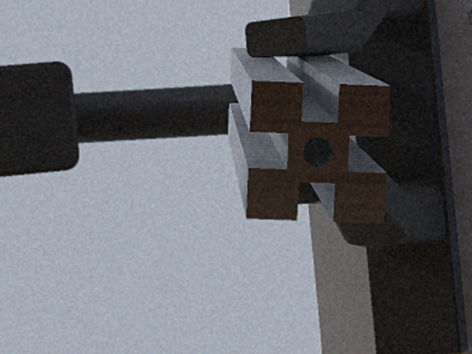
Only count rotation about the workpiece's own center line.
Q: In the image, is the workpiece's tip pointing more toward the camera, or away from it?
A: toward

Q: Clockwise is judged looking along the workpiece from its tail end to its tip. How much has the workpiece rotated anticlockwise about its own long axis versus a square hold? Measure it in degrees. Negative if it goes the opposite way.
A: 7.6

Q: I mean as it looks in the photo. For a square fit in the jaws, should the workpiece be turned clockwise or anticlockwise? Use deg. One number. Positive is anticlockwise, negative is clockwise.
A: 7.6

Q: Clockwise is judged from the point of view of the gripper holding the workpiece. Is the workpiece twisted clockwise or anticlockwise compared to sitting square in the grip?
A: anticlockwise
